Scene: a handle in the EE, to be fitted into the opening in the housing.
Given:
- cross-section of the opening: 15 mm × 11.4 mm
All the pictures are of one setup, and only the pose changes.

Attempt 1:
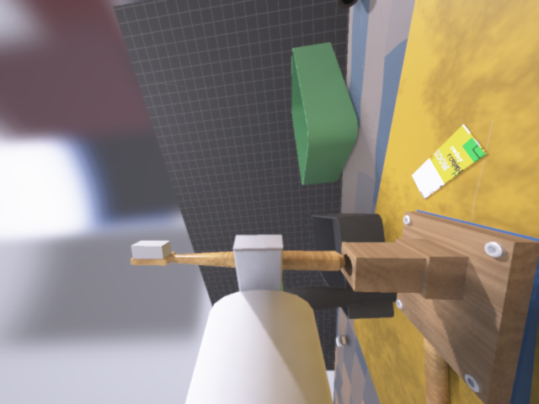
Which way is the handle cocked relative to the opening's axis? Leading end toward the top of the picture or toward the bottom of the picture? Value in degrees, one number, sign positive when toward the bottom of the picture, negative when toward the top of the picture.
0
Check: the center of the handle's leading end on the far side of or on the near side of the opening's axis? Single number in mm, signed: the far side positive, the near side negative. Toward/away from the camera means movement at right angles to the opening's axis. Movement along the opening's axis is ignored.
4.0
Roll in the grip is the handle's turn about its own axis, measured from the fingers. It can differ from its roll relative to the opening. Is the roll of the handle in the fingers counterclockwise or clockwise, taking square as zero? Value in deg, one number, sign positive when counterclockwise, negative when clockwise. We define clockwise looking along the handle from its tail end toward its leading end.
19
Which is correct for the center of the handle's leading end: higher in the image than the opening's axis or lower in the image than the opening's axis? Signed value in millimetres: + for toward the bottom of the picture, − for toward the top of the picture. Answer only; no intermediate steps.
-2.2
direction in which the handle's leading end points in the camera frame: [1.00, -0.01, -0.07]

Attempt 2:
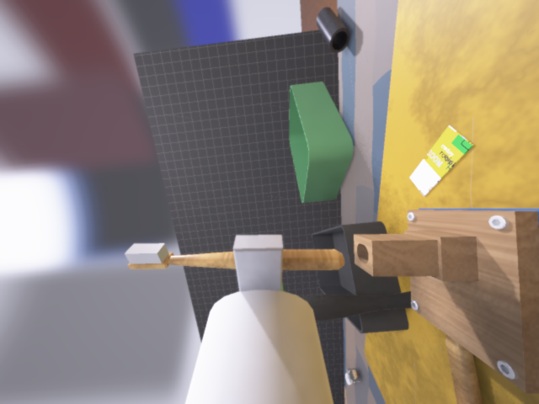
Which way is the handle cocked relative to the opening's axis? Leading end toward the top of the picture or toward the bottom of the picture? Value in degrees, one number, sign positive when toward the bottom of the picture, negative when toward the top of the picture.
0
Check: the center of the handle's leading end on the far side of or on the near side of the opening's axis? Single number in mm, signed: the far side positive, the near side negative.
4.5
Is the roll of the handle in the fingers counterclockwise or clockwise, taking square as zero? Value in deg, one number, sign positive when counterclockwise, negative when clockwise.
0
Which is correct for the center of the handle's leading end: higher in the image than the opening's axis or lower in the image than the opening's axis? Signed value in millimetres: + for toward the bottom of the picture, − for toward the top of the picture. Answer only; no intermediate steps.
3.6
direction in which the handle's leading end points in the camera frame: [1.00, -0.02, -0.04]

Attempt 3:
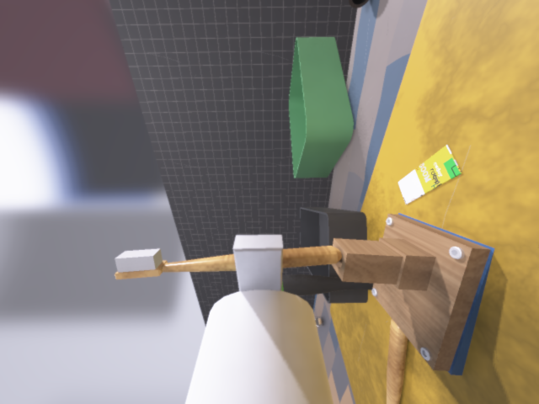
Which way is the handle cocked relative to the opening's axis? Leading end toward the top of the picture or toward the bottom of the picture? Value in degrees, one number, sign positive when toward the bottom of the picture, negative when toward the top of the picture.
-7
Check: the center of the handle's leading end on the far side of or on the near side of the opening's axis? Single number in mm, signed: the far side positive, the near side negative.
-4.8
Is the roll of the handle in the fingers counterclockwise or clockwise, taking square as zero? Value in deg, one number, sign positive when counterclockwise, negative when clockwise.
17
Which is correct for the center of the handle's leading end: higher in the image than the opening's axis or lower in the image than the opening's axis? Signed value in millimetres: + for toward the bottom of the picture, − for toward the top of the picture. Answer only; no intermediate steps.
-2.9
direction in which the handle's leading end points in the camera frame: [0.99, -0.05, 0.09]

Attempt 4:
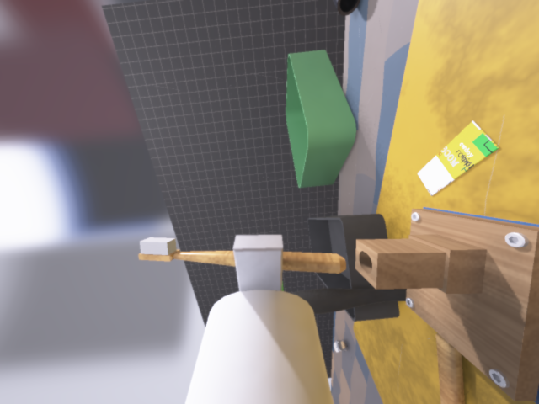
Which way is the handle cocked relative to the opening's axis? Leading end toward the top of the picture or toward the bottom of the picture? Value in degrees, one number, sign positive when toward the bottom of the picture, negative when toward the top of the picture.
4
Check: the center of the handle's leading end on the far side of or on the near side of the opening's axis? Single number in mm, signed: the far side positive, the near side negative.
4.1
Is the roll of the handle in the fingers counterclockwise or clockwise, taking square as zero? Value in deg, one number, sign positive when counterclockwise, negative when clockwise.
22
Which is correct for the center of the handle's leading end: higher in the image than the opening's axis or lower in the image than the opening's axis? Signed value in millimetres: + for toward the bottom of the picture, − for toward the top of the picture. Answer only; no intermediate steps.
0.8
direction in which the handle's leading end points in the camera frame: [0.99, 0.00, -0.15]

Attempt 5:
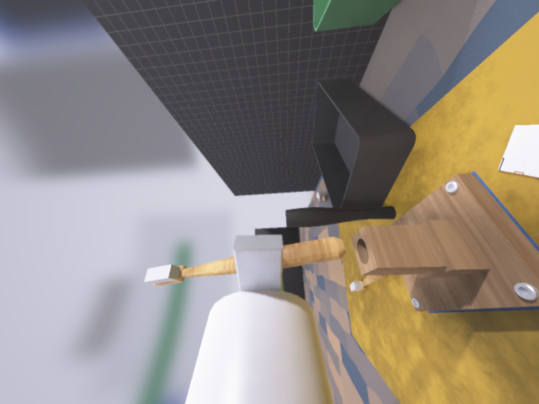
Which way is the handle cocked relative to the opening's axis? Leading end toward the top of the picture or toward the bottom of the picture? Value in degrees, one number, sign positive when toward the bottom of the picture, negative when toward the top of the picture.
-8
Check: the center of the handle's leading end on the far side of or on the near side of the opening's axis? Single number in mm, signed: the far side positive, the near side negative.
-1.1
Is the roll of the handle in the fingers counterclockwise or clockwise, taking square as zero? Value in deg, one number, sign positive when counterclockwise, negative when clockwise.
-28
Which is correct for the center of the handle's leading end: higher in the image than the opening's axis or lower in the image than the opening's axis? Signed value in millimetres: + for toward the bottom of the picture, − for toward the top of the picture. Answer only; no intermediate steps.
-2.8
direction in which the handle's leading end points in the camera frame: [0.94, -0.23, -0.23]

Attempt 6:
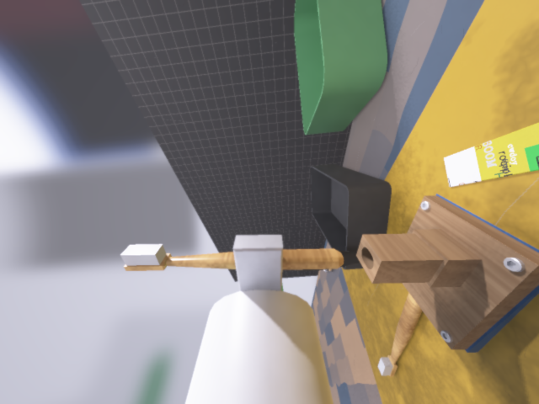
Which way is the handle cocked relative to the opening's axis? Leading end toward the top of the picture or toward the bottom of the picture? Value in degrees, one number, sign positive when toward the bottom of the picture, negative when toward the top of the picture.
0
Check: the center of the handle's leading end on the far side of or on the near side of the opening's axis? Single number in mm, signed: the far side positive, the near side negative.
0.0
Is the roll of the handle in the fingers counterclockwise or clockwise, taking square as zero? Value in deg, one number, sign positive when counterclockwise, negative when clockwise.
0
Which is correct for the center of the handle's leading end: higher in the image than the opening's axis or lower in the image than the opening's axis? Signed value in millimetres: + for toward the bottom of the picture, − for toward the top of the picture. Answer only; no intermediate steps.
0.0
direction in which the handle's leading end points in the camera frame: [1.00, -0.02, 0.00]
